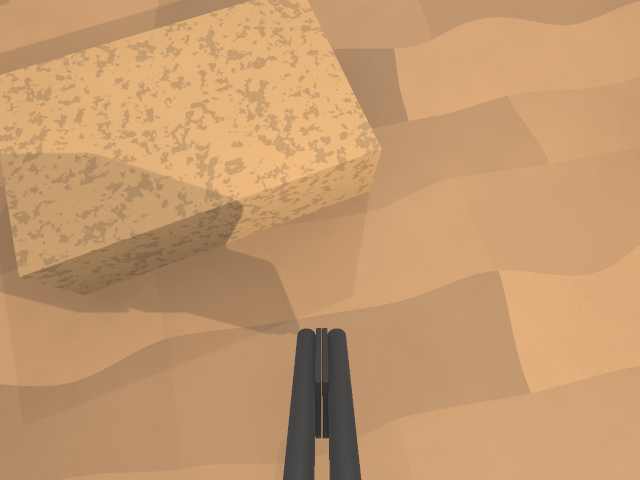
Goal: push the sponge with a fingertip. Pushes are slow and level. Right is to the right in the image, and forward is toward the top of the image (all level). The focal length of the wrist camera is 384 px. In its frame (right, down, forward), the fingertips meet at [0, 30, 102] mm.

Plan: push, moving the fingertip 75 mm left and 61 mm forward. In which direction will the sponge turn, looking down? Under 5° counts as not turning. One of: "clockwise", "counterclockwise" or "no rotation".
clockwise
